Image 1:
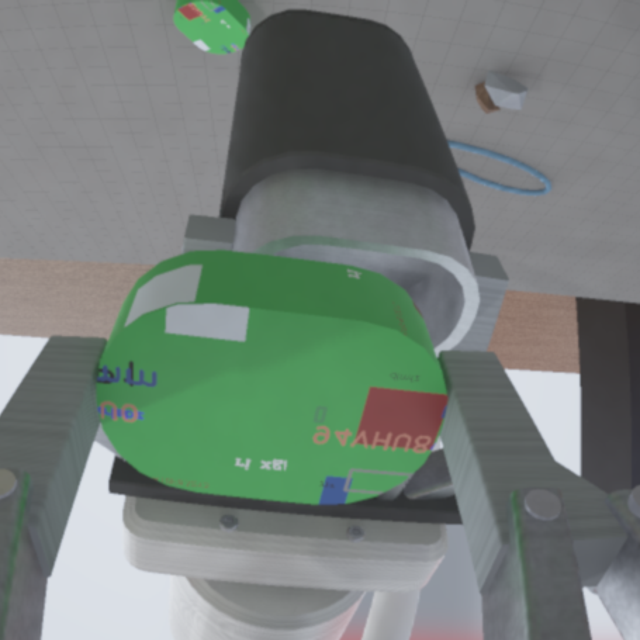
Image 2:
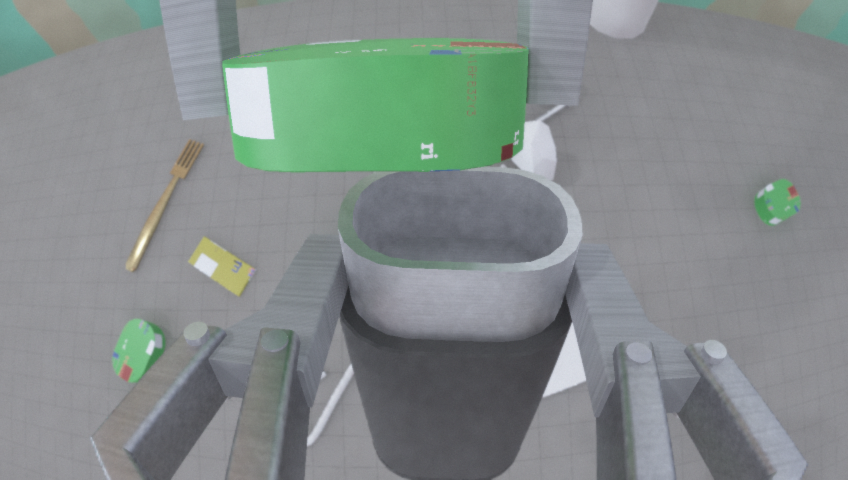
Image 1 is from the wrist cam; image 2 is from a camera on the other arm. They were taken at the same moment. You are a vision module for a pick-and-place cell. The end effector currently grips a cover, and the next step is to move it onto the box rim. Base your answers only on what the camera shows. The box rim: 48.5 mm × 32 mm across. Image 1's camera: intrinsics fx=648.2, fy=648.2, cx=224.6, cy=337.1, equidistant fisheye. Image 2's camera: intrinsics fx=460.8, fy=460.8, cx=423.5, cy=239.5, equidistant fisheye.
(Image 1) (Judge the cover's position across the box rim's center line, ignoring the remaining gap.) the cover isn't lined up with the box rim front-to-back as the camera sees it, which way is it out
forward, toward the camera

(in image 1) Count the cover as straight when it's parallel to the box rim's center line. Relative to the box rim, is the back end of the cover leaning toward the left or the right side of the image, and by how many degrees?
Toward the right side, 2.1 degrees

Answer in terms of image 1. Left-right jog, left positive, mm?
-15.0 mm

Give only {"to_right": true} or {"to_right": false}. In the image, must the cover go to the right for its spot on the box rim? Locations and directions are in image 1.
{"to_right": true}

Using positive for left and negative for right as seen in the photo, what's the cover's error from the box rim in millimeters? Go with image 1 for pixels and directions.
+15.0 mm

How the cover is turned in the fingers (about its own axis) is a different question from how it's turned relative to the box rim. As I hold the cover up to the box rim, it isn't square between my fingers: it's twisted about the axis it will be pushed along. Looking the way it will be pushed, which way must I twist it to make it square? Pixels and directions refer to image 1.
Counterclockwise

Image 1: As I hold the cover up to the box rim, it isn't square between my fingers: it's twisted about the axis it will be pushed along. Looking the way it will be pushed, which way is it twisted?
Clockwise

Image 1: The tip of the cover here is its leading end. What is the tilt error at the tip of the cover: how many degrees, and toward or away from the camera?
14.2° away from the camera
